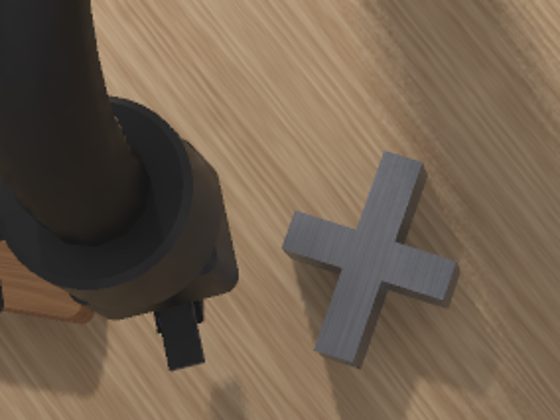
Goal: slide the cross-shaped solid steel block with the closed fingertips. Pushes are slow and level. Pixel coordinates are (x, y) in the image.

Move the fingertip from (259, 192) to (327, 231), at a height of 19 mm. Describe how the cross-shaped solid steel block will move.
It slides along with almost no turn.
